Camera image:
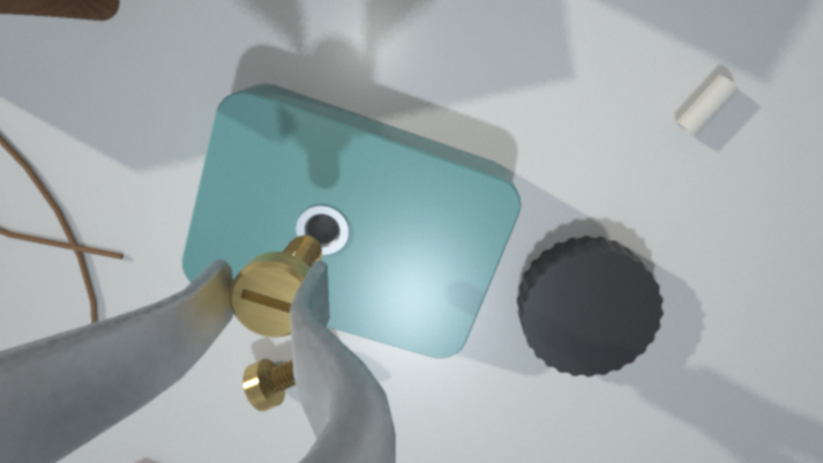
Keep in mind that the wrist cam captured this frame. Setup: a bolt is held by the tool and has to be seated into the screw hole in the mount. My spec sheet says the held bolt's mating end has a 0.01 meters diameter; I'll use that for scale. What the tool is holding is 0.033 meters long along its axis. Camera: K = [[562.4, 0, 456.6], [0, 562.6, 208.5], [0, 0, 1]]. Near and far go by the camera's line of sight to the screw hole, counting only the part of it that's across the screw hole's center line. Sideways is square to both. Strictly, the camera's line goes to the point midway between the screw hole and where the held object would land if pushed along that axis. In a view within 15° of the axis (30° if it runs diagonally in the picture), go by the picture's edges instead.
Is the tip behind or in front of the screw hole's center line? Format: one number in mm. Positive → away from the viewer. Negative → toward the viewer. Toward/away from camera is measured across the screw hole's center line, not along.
-4
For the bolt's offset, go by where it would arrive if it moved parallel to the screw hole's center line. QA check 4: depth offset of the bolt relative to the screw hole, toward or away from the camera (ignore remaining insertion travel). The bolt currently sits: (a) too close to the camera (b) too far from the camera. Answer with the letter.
a
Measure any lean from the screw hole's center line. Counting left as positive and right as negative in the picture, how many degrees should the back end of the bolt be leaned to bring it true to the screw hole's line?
-2°
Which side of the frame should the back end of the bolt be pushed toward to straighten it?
Right
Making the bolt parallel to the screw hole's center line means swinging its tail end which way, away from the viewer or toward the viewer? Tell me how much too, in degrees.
away, 1 degree
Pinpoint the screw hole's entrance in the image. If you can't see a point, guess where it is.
[322, 230]
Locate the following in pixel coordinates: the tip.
[305, 250]
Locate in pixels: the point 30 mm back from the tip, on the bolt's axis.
[273, 296]
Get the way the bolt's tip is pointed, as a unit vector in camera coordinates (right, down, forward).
[-0.02, -0.28, 0.96]
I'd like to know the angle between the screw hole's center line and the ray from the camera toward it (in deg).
23 degrees
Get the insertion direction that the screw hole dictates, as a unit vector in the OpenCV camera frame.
[-0.03, -0.32, 0.95]
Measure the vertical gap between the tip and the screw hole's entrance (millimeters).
26 mm
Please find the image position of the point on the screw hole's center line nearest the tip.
[304, 263]
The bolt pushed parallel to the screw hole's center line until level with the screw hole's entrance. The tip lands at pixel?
[323, 219]
